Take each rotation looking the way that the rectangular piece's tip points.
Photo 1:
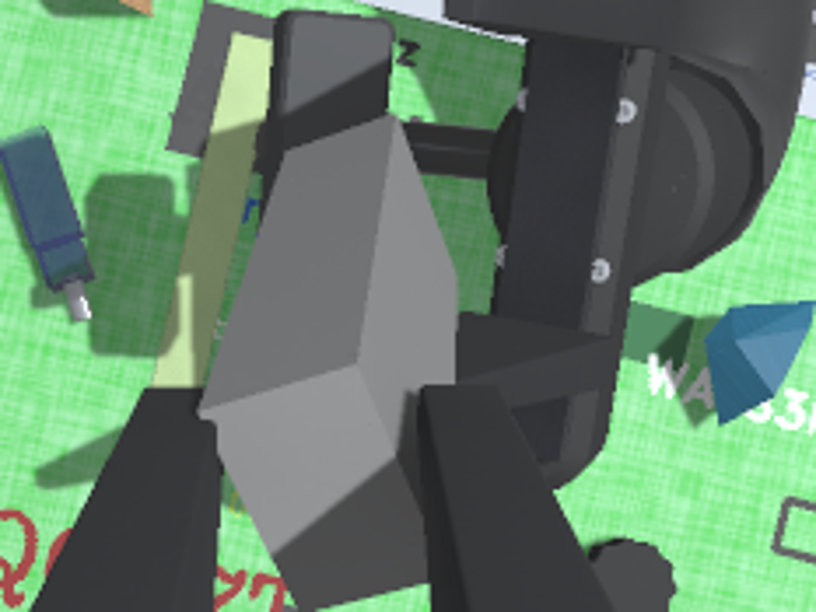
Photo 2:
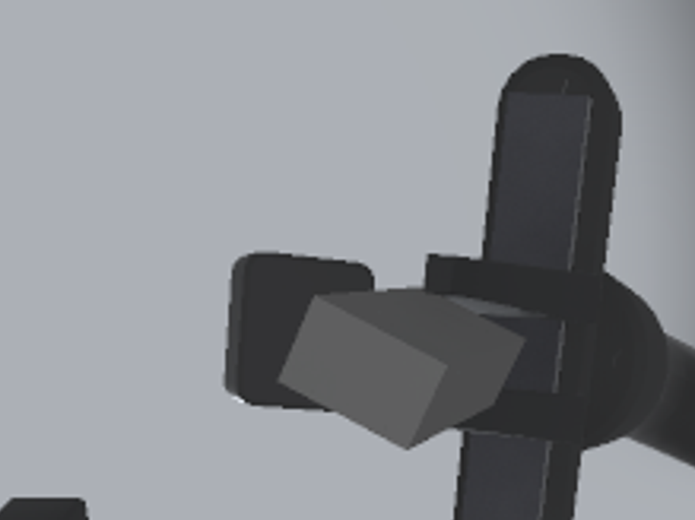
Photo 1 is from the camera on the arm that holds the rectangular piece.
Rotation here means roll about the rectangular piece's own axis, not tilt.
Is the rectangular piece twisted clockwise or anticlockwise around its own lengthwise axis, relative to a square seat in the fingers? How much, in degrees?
21 degrees anticlockwise
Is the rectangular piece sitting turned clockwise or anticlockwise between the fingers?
Anticlockwise
